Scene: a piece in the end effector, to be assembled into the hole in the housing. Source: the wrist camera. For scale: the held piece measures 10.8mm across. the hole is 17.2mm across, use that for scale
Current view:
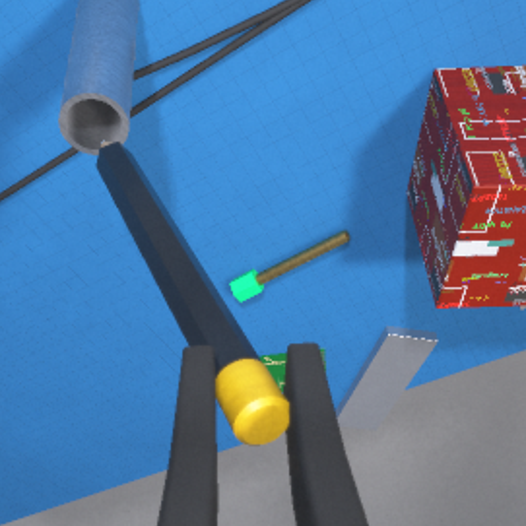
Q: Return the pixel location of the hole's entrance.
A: (93, 125)
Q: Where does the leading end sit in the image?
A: (104, 142)
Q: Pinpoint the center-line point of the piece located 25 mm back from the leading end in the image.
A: (123, 177)
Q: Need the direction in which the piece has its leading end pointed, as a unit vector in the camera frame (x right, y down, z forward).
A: [-0.30, -0.62, 0.72]
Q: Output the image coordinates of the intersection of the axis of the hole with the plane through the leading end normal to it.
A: (91, 146)
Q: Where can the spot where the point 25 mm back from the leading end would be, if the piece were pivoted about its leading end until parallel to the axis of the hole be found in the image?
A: (98, 198)
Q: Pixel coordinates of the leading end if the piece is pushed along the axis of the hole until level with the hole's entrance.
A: (106, 121)
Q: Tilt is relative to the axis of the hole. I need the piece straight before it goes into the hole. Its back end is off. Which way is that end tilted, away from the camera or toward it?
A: Toward the camera.
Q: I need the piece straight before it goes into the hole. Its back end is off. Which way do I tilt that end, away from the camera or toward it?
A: Away from the camera.
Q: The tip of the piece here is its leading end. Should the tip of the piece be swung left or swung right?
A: It should be swung right.
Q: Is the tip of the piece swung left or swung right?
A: It's swung left.
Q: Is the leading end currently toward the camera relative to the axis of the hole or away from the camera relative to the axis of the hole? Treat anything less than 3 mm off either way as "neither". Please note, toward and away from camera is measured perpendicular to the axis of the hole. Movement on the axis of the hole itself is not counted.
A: neither
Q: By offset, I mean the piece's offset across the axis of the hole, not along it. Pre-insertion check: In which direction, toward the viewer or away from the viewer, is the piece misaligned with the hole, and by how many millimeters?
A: Toward the viewer, 2 mm
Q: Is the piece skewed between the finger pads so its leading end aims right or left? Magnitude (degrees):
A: left, 17°
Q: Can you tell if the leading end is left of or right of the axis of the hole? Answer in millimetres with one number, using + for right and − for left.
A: 4
